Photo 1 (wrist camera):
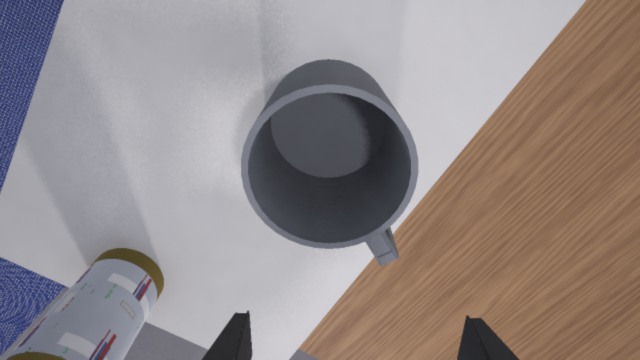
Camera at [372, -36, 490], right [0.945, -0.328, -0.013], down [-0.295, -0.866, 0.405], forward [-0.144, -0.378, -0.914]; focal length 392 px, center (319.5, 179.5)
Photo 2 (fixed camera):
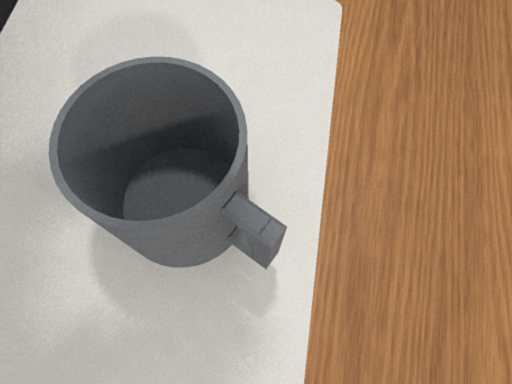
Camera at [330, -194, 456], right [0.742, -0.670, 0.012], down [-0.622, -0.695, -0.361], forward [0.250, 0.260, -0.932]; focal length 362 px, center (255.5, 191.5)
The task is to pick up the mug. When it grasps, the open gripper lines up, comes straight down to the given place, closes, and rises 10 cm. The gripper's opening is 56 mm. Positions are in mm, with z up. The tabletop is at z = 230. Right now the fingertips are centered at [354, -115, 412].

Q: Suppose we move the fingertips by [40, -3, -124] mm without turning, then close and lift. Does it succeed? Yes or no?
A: Yes
